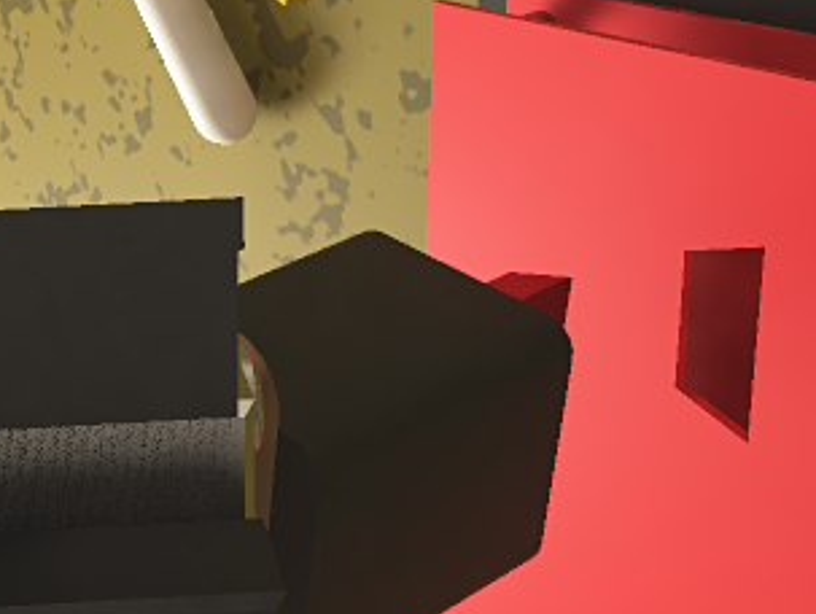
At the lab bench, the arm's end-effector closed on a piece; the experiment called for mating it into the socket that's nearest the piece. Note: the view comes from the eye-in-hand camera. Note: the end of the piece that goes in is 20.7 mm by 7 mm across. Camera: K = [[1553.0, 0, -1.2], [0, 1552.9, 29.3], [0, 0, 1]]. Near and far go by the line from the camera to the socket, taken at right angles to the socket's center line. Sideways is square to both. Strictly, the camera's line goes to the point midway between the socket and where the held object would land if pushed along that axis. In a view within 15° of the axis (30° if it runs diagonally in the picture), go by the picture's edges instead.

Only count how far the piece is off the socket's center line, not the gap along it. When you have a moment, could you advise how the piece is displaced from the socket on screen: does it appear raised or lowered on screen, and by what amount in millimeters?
Raised, 7.6 mm
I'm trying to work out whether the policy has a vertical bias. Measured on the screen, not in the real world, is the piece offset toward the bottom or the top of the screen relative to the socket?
Top
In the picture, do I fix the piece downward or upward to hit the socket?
Fix it downward in the picture.
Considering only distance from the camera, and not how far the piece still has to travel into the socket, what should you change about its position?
Move it closer to the camera
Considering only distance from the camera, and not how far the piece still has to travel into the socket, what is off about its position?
It is too far from the camera
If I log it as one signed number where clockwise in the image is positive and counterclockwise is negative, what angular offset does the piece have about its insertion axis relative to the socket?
6°
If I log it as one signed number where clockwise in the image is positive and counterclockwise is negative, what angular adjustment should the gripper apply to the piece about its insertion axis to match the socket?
-6°
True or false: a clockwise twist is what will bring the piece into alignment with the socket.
False
